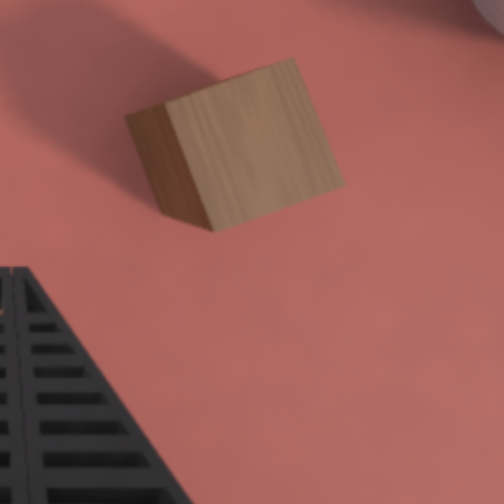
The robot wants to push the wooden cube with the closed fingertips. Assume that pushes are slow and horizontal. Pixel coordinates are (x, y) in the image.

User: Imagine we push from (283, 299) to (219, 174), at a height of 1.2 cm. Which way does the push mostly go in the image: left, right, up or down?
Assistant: up

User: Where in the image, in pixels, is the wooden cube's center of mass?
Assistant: (218, 145)

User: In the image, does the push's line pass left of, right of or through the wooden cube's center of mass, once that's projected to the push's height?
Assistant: Through it

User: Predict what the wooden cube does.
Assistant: It slides along with almost no turn.
